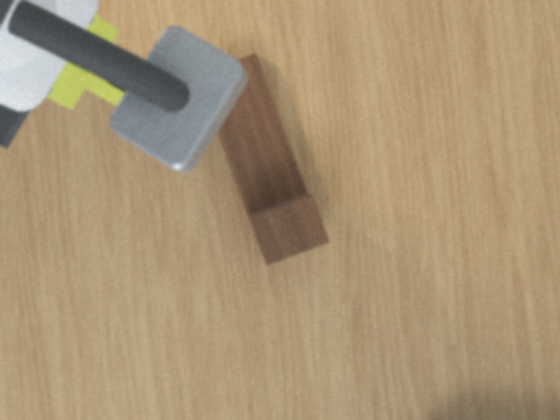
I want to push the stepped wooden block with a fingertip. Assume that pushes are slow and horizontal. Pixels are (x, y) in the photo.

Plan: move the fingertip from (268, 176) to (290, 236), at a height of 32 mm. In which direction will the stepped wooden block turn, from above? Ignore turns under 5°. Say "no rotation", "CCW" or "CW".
no rotation
